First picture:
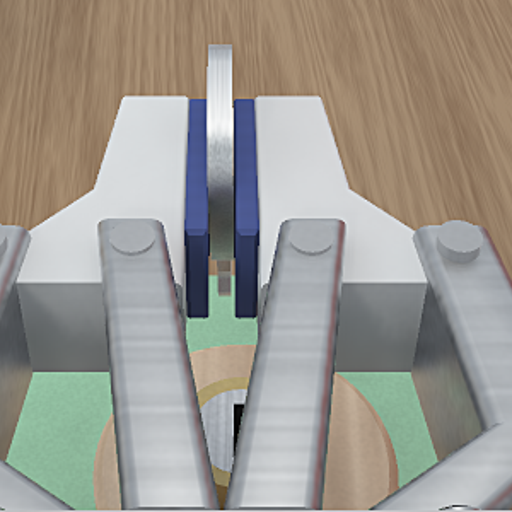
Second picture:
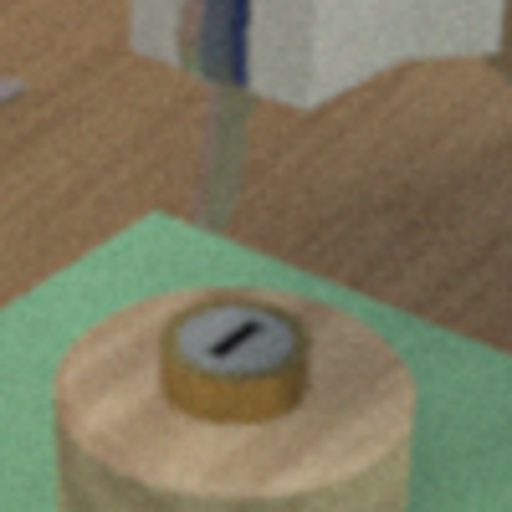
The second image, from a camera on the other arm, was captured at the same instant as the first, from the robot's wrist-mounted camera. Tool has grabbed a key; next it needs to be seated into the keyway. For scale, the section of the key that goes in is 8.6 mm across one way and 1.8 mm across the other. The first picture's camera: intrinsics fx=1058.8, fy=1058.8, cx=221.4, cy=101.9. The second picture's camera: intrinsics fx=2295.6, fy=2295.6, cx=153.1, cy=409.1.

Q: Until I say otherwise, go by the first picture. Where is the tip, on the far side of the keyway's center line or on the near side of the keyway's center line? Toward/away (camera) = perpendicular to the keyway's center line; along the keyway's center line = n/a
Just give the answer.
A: far side

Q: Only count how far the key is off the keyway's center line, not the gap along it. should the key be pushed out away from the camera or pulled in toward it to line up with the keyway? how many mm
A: pulled in toward the camera, 8.8 mm

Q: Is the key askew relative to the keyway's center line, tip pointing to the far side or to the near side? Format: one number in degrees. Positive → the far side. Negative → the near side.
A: +10

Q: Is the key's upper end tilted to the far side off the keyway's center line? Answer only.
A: no

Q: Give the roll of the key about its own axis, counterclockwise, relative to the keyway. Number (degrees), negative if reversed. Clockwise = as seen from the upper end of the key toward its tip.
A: +2
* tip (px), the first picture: (224, 288)
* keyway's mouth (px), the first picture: (242, 430)
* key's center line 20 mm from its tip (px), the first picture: (222, 205)
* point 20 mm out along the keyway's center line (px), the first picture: (243, 343)
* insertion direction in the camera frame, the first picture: [0.00, 0.79, 0.62]
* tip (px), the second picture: (214, 230)
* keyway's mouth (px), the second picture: (235, 339)
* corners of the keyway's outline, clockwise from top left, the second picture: (205, 352), (249, 320), (265, 327), (221, 359)
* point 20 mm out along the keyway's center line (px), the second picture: (239, 203)
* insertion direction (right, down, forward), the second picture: [0.00, 0.81, 0.58]
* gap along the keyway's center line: 21.3 mm
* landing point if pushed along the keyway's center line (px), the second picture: (211, 378)
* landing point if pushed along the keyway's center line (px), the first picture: (224, 381)
